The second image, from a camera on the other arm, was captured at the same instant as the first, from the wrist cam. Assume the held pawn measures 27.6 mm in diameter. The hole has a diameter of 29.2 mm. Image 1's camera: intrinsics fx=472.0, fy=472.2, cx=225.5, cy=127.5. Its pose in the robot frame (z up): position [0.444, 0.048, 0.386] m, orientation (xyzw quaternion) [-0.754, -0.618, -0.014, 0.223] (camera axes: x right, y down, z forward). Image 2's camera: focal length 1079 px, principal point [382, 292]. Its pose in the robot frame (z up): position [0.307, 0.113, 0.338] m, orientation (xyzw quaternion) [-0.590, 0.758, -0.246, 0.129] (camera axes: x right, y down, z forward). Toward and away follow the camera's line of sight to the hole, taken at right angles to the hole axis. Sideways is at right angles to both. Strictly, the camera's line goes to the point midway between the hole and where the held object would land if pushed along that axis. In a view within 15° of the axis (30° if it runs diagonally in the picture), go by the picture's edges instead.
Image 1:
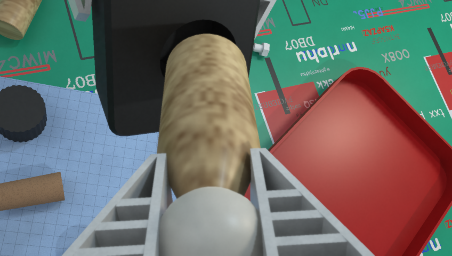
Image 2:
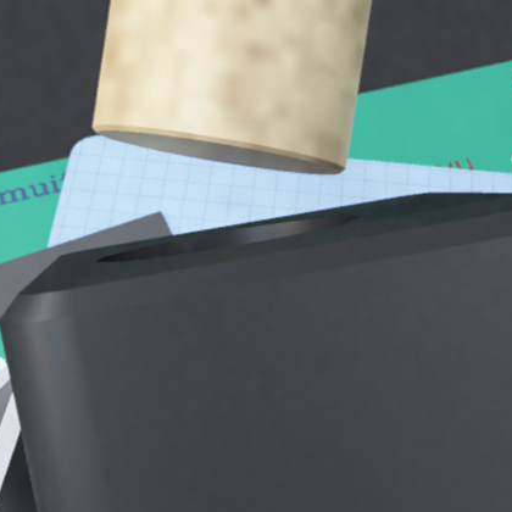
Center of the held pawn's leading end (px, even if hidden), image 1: [206, 70]
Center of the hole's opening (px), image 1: [199, 58]
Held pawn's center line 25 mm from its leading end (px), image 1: [207, 110]
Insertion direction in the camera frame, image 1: [-0.37, -0.55, 0.75]
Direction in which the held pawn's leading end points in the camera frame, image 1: [-0.05, -0.59, 0.81]
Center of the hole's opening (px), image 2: [230, 237]
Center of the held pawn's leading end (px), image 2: [220, 154]
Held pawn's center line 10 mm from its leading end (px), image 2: [234, 63]
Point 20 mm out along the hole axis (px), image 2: [198, 55]
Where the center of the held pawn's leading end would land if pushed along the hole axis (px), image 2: [235, 236]
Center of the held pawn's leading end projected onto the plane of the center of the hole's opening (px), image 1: [197, 58]
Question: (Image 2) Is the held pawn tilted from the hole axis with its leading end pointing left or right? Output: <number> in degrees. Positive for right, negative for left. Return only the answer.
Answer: -18.4
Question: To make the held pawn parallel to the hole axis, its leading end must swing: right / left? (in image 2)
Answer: Right
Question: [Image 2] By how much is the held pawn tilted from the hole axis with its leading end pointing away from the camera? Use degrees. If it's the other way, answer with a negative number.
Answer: -3.5
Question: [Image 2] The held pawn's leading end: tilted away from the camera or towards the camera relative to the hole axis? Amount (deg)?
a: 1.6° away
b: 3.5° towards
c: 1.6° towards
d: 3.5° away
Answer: b
